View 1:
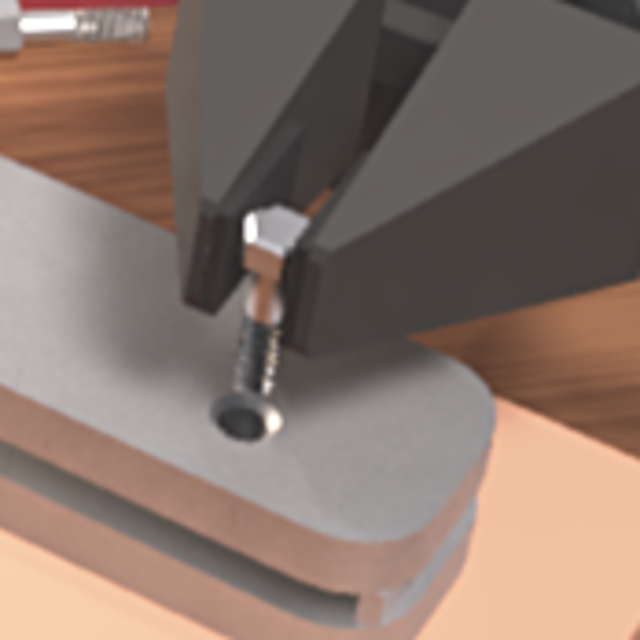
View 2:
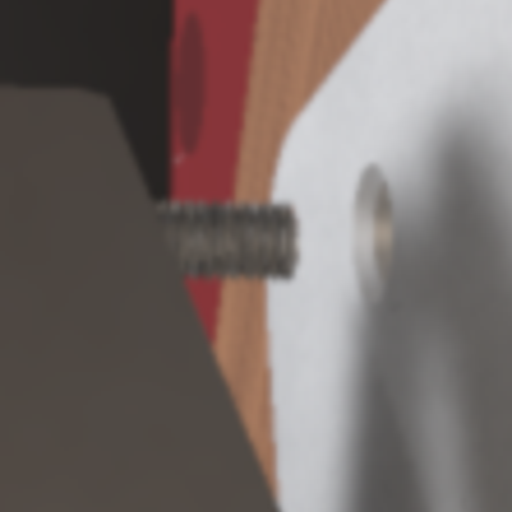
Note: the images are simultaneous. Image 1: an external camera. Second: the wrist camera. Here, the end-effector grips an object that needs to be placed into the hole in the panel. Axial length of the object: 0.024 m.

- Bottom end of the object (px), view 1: (252, 383)
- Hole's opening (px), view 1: (244, 418)
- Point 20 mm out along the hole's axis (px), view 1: (268, 288)
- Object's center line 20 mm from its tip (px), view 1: (276, 253)
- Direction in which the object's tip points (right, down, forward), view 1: [-0.14, 0.89, 0.44]
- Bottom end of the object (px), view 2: (290, 241)
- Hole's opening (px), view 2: (371, 233)
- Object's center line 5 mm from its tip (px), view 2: (208, 240)
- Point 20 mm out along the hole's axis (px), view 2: (43, 229)
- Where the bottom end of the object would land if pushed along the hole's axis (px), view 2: (372, 242)
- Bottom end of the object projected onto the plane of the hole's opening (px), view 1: (246, 415)
